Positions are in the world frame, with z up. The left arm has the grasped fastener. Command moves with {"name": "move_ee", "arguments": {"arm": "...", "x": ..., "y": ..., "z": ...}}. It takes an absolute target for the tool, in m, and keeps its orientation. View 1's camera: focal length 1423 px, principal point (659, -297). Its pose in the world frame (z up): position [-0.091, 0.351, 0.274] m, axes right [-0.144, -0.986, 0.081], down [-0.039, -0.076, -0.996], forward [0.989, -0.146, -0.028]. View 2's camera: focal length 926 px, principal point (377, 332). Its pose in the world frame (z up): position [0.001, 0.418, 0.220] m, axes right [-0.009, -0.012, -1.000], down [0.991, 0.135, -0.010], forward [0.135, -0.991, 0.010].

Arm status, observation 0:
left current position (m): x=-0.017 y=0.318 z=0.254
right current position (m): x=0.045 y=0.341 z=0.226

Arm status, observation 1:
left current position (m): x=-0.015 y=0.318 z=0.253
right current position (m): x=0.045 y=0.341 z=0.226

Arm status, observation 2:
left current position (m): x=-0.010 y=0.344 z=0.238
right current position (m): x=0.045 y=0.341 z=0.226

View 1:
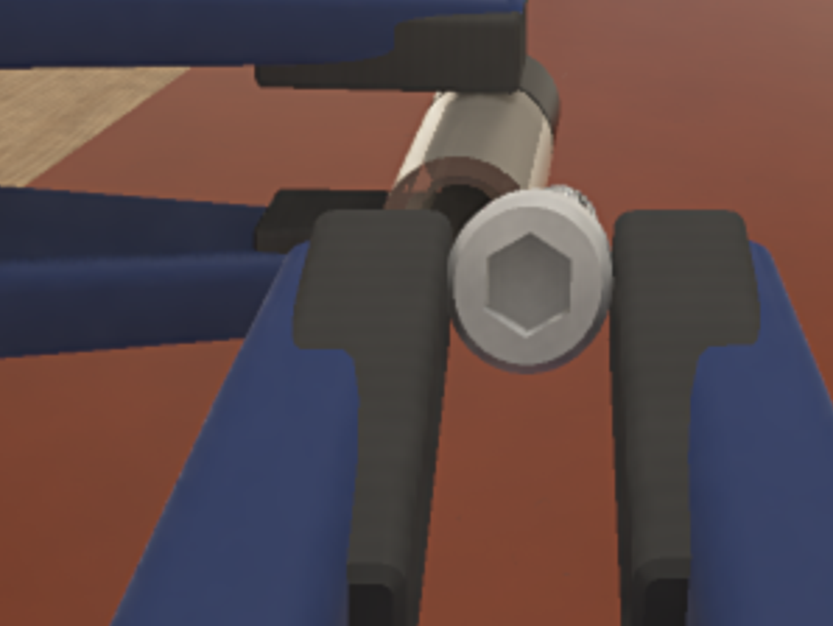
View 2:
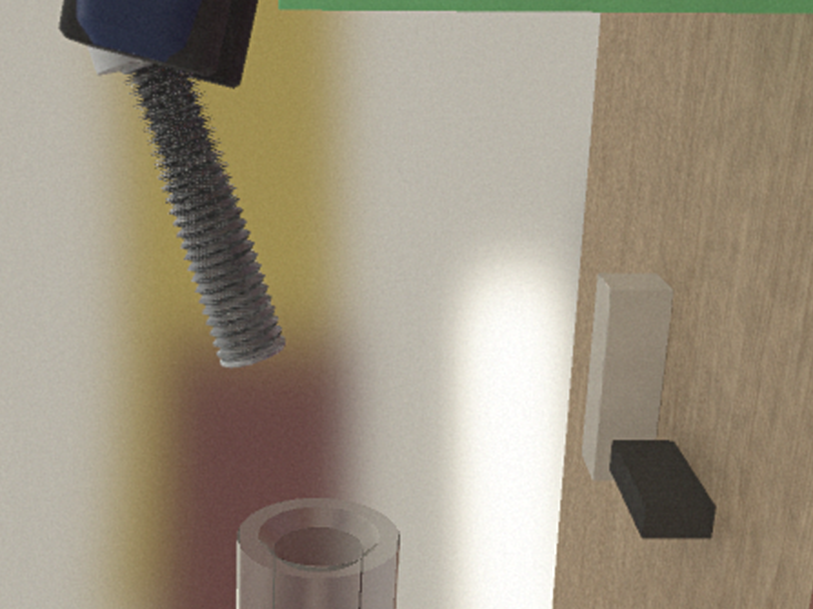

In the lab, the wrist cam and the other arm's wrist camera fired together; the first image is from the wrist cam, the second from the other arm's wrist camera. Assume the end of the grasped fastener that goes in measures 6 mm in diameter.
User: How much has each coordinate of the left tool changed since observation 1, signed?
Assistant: x=0.005 y=0.026 z=-0.015

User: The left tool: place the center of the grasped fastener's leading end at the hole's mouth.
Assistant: {"name": "move_ee", "arguments": {"arm": "left", "x": 0.003, "y": 0.351, "z": 0.232}}
